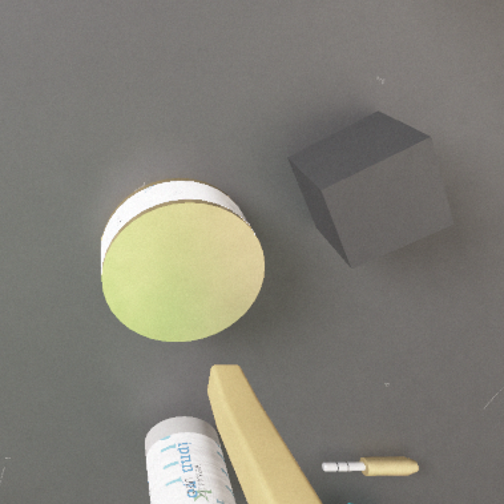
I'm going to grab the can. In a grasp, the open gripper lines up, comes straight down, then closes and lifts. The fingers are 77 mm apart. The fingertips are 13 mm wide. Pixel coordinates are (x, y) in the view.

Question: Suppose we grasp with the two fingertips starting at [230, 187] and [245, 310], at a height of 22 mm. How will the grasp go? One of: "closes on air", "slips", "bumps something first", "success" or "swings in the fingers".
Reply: slips
